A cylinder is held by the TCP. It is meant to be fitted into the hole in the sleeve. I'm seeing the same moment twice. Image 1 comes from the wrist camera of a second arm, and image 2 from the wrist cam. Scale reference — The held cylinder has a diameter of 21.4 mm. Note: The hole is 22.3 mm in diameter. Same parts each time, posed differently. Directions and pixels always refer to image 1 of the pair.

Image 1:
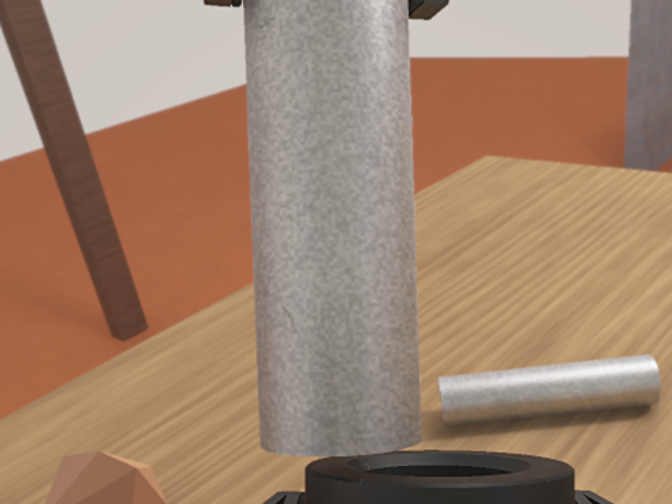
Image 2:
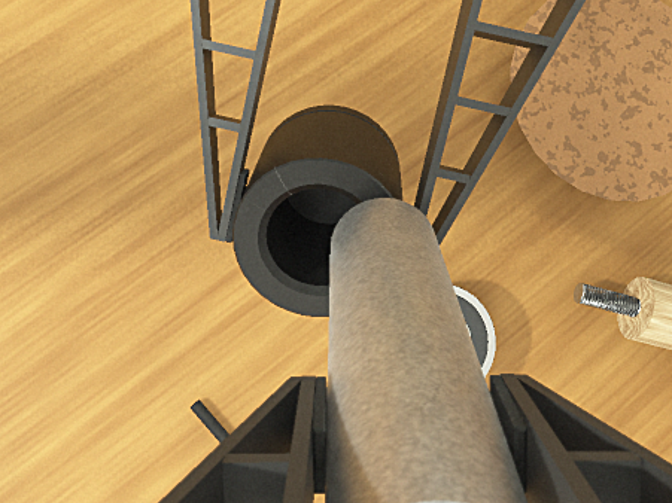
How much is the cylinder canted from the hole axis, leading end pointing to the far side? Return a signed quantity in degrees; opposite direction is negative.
4.3
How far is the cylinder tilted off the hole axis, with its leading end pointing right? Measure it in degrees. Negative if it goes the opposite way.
1.5
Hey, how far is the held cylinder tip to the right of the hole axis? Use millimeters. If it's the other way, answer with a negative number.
-12.9
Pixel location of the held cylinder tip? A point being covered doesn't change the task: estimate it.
(341, 441)
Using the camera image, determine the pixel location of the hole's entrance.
(437, 463)
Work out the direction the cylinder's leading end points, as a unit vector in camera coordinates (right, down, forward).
[0.03, 1.00, 0.03]

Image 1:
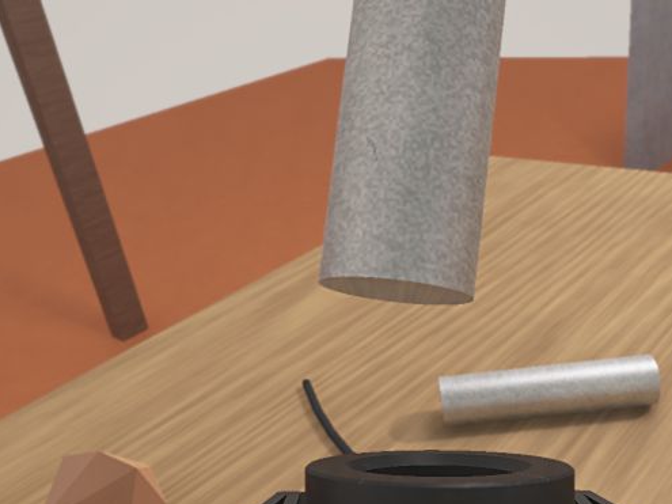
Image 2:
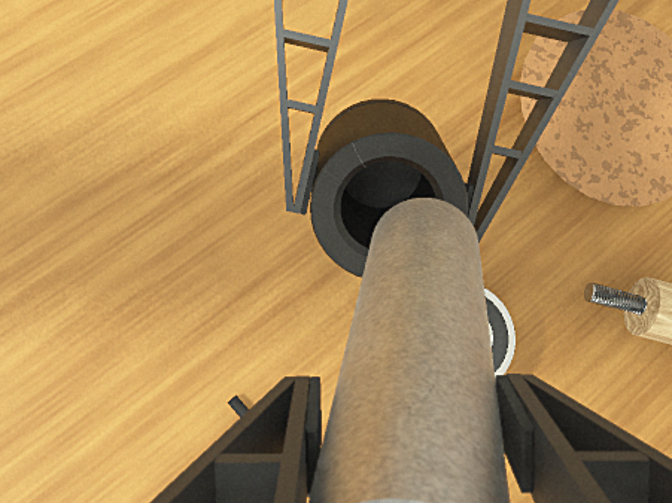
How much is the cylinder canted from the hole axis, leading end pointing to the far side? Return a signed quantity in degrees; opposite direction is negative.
-2.2
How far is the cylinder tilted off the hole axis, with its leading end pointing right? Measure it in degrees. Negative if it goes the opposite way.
-6.9
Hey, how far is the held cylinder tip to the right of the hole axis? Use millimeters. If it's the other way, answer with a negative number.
-5.5
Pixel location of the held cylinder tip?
(395, 292)
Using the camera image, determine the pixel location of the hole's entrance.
(437, 463)
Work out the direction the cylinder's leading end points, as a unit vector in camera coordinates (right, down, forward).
[-0.12, 0.99, -0.08]

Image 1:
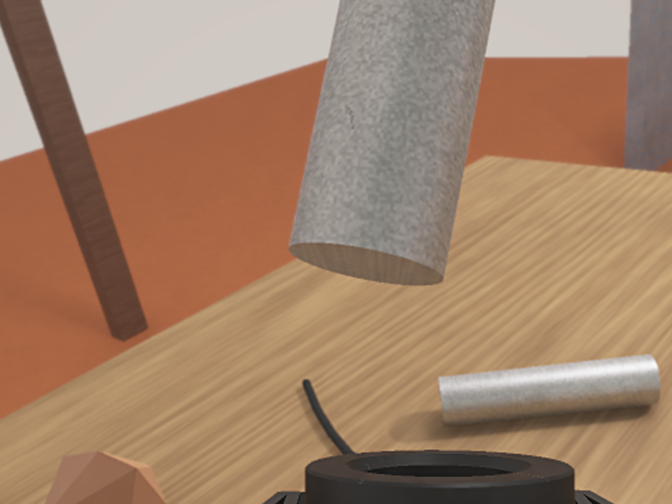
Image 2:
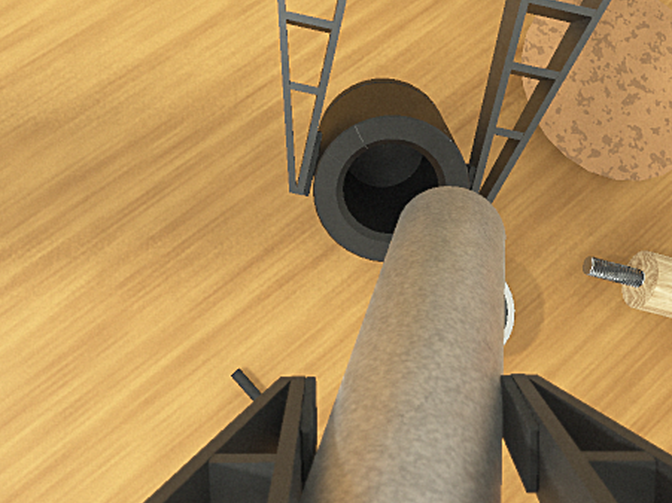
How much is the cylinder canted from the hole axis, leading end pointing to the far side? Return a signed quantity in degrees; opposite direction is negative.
-3.5
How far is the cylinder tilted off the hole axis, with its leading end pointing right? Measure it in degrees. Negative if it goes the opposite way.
-11.1
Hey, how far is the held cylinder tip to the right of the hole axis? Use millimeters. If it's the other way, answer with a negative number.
-9.6
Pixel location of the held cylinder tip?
(365, 265)
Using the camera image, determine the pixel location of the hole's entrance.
(437, 463)
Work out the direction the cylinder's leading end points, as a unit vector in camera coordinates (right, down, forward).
[-0.19, 0.98, -0.10]

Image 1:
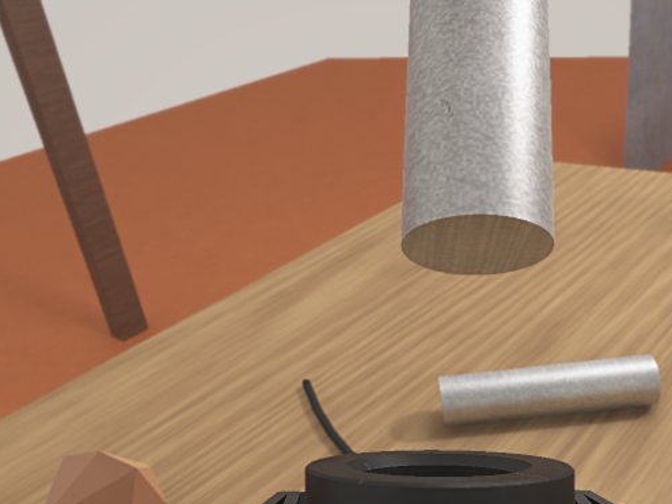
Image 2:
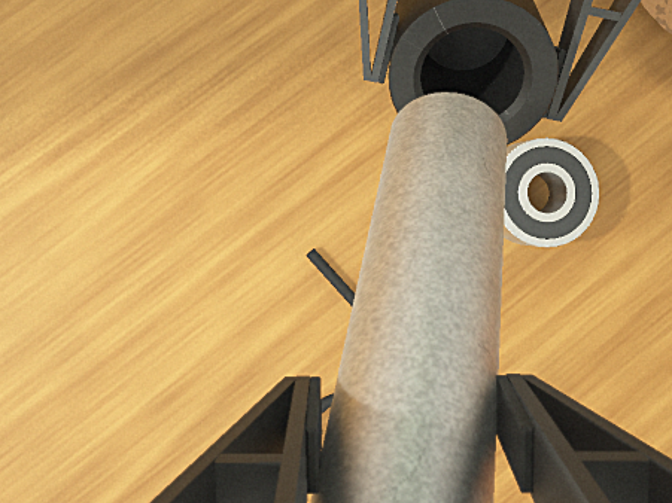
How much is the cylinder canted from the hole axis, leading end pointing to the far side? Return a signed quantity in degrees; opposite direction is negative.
-13.7
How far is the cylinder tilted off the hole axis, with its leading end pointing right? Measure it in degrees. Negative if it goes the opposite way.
-1.3
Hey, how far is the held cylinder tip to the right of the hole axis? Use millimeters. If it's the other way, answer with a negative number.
5.7
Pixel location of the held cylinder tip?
(476, 247)
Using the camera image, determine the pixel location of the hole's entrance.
(437, 463)
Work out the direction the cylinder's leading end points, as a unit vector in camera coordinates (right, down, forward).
[-0.05, 0.96, -0.28]

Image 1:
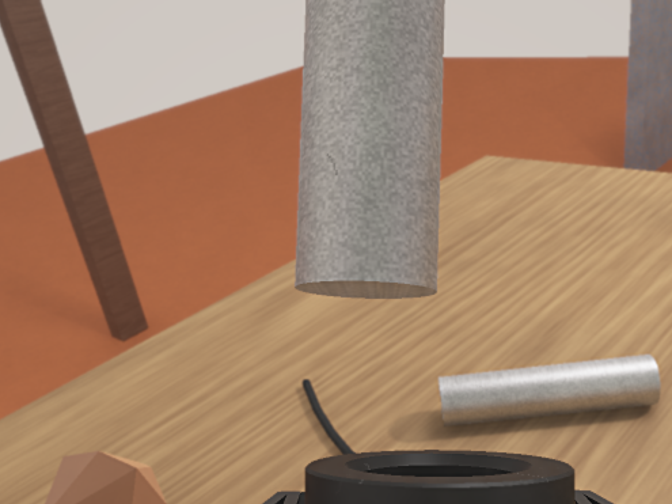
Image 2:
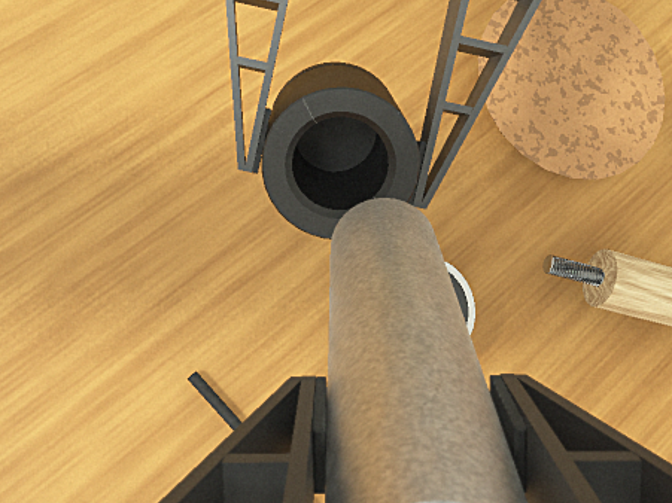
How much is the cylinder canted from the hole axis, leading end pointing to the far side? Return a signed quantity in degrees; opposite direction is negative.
-0.6
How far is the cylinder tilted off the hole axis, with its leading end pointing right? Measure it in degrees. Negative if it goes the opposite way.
-2.1
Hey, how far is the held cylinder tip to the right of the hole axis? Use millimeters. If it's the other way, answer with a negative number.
-10.1
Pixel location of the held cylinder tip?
(365, 290)
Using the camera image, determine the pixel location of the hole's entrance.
(437, 463)
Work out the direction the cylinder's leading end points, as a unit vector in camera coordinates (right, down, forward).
[-0.03, 1.00, -0.06]
